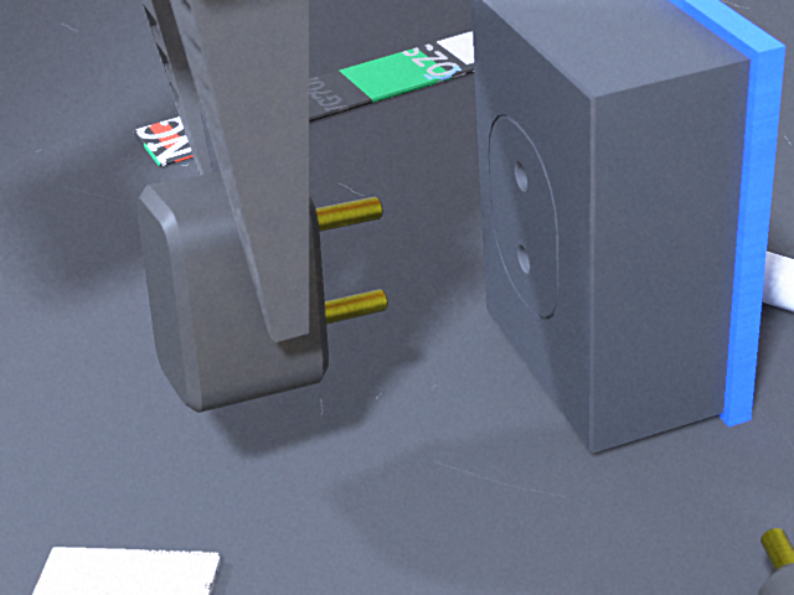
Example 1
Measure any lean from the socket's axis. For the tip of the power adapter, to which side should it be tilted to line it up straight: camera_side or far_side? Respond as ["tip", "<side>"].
["tip", "camera_side"]
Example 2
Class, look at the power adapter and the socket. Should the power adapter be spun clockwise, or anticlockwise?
clockwise
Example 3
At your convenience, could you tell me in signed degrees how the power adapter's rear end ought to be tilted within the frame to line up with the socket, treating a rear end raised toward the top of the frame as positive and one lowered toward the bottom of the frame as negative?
-2°
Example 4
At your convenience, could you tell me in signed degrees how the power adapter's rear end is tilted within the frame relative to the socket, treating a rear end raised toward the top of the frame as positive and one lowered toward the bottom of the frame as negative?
+2°
